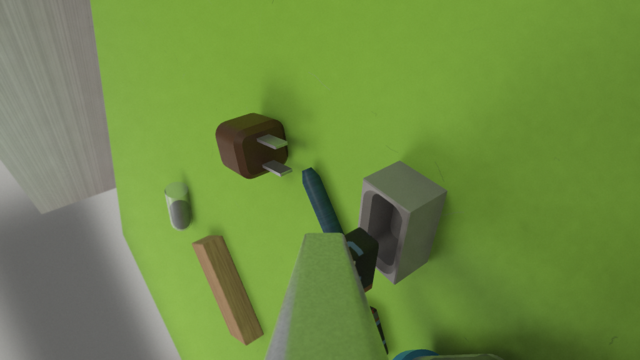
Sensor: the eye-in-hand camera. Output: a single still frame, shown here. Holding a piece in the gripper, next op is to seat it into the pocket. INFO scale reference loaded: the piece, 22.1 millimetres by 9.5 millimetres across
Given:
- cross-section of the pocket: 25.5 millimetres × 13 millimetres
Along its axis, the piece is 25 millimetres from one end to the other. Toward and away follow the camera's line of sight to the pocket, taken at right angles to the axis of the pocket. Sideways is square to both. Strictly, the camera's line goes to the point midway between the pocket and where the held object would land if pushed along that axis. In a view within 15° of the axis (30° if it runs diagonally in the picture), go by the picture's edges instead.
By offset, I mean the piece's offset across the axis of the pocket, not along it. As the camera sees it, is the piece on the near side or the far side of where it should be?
the far side
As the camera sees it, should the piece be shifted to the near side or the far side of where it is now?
the near side
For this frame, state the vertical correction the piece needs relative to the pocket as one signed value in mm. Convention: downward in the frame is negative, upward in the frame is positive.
+4.5 mm
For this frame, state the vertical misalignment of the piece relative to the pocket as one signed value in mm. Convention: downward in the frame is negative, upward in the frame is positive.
-4.5 mm
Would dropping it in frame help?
No
